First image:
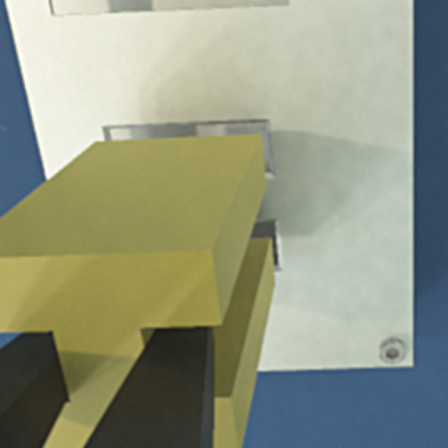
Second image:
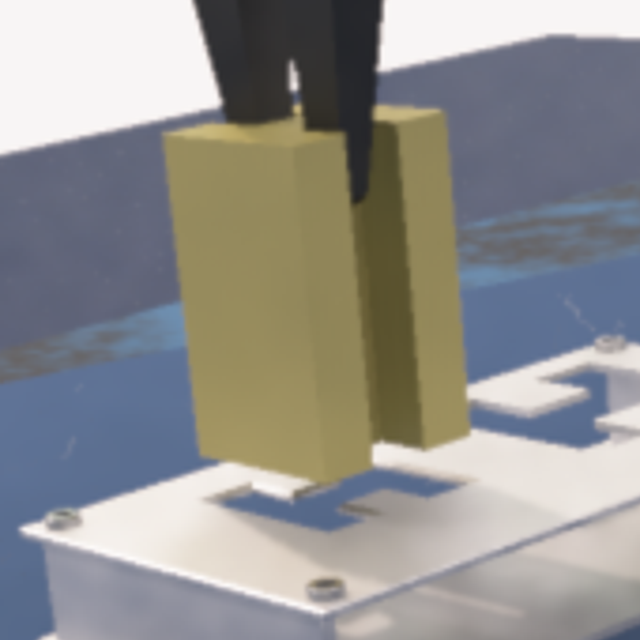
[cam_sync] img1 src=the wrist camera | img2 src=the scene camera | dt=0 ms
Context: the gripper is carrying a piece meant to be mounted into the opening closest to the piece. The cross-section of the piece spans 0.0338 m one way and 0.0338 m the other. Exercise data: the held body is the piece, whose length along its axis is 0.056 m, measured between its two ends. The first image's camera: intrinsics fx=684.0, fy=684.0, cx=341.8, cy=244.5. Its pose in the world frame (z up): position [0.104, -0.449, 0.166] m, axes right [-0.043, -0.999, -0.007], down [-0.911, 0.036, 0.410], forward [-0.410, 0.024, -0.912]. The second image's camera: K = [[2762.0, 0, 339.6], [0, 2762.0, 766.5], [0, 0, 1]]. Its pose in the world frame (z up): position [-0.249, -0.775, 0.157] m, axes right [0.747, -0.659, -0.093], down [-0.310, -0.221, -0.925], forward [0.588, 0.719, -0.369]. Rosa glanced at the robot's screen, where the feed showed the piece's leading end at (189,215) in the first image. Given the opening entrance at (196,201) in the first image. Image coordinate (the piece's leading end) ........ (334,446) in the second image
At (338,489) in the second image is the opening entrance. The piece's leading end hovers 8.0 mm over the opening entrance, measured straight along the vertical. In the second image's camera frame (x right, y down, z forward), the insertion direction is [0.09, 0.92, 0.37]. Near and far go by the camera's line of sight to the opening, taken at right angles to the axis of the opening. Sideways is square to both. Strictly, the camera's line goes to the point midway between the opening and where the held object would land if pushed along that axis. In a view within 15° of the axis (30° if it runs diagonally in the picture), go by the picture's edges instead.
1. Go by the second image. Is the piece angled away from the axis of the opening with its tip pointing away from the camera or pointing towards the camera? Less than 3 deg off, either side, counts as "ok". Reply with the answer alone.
ok
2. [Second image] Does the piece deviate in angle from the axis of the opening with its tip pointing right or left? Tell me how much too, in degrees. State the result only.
0 deg
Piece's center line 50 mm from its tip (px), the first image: (117,342)
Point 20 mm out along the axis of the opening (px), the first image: (176,237)
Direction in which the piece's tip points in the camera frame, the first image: [0.01, -0.41, 0.91]
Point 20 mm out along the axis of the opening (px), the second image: (327,379)
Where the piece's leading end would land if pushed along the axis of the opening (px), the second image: (338,489)
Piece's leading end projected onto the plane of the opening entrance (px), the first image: (197,201)
